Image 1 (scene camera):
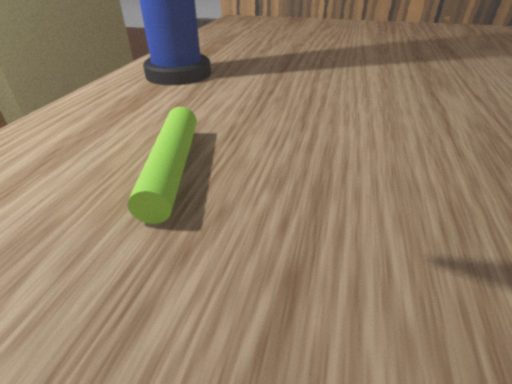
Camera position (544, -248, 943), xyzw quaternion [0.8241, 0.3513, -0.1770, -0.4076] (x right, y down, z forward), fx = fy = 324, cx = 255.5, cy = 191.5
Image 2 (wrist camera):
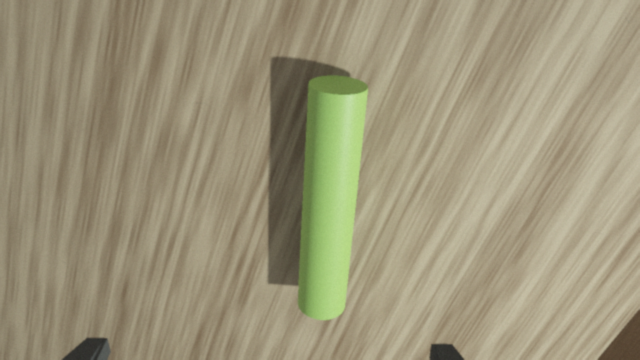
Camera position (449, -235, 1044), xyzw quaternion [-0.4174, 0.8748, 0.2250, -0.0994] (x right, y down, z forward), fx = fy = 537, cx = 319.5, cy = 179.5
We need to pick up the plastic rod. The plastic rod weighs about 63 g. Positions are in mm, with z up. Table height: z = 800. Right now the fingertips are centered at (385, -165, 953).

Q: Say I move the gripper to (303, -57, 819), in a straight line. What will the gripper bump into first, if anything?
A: Nothing

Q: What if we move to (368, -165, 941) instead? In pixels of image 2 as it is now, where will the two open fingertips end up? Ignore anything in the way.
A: (174, 346) and (457, 351)

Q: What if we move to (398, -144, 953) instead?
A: (7, 351) and (323, 356)

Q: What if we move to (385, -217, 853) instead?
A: (299, 77) and (503, 80)

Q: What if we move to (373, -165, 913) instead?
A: (184, 269) and (429, 273)
